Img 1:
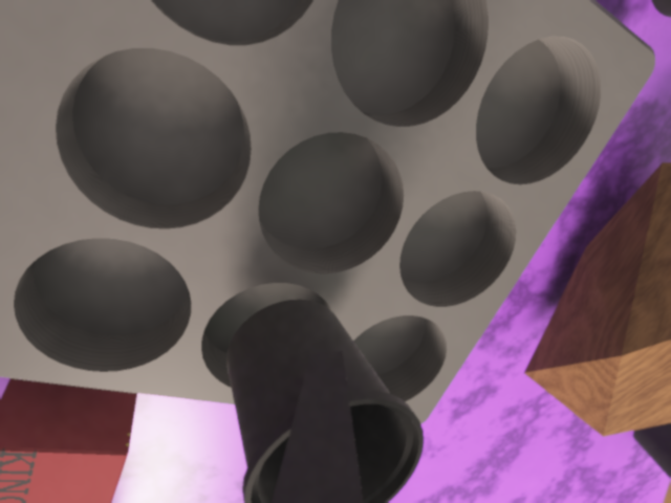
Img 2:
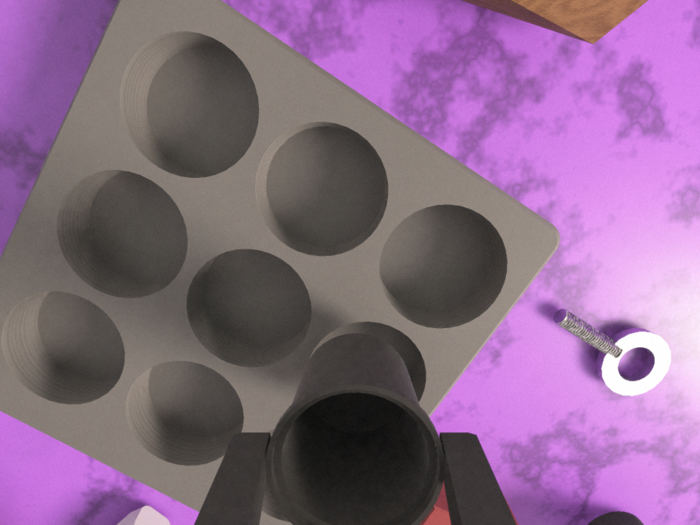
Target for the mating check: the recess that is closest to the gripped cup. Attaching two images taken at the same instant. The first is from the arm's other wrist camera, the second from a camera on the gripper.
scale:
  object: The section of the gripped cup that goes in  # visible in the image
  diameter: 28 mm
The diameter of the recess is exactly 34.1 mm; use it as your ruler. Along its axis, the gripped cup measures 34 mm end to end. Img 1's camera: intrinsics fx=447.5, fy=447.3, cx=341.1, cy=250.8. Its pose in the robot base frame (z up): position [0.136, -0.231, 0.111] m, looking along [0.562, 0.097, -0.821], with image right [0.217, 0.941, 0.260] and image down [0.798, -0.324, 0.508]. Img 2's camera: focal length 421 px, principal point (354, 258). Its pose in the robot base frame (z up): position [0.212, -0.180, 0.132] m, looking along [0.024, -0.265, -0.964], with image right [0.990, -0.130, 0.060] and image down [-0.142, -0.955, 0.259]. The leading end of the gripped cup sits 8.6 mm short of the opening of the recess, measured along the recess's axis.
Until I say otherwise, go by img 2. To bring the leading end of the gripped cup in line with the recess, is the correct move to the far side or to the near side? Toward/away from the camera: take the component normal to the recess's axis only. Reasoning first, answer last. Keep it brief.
Img 2: leading end at (355, 384), recess at (366, 378)
Img 1: leading end at (287, 351), recess at (271, 341)
Let g be the gap along the axis, d the offset away from img 2's camera, and s the offset to the right in img 2
s ≈ -2.8 mm
In img 2 it looks 1.5 mm out along the axis: 0.48 g + 0.88 d + 0.02 s = 1.5
In img 1 it looks 3.2 mm out along the axis: 0.63 g + 0.02 d + 0.78 s = 3.2
Solving: g = 8.6 mm, d = -2.9 mm
Answer: far side
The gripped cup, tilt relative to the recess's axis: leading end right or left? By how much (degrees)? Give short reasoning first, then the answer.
Leading end at (355, 384)
30 mm back along its center line: (355, 454)
If it were straight, that would be at (356, 464)
The difference has a component of 0.8 px left
At about 5.22 px/mm, that's 0.8 / 5.22 = 0.2 mm
Its tail end leans asin(0.2 / 30) = 0° that way
Answer: 0 degrees
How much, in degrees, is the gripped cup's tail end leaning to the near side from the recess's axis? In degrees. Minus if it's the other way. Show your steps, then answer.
If it were straight, the gripped cup would be seen about 30° from end-on
It's seen about 25° from end-on
Its tail end leans 30 - 25 = 5° to the near side, so its leading end points to the far side
Answer: 5
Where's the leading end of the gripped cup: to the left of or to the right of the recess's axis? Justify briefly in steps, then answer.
Leading end at (355, 384), recess at (366, 378)
Gap along the axis ≈ 8.6 mm
Pushed straight in, it lands at (355, 368)
Its miss has a component of 10.0 px left
Scale that way ≈ 3.54 px/mm
Offset = 10.0 / 3.54 = 2.8 mm
Answer: left
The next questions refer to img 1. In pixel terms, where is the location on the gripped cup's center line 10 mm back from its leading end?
(299, 379)
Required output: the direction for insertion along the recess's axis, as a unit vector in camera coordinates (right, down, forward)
[-0.29, -0.45, 0.85]
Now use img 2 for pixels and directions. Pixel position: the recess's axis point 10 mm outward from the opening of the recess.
(367, 397)
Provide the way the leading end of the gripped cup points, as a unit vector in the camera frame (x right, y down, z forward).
[0.01, -0.15, 0.99]
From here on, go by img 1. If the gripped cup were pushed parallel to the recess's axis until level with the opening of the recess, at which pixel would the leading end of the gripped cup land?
(281, 329)
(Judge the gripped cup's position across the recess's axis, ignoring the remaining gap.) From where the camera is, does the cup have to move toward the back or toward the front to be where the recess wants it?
back
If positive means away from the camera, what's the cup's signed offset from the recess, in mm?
-2.8 mm
